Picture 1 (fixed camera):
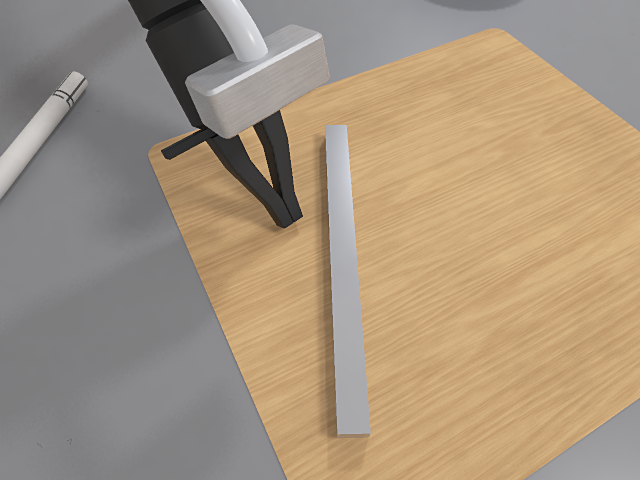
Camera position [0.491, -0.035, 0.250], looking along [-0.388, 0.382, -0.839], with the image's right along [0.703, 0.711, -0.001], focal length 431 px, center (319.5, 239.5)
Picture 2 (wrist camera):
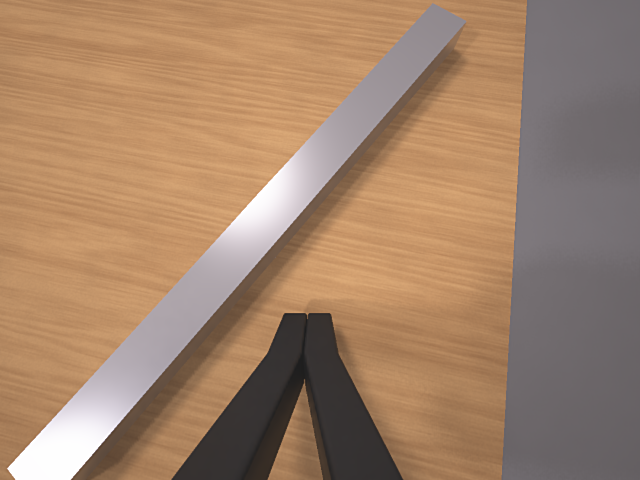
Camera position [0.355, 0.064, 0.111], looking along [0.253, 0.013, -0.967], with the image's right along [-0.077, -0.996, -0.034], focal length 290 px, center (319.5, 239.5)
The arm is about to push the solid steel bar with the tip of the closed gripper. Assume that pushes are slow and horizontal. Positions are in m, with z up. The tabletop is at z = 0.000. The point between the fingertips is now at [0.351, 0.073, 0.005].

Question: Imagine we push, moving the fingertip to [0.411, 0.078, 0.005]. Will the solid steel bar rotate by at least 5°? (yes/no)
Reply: no

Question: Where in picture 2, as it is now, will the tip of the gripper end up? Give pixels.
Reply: [284, 174]
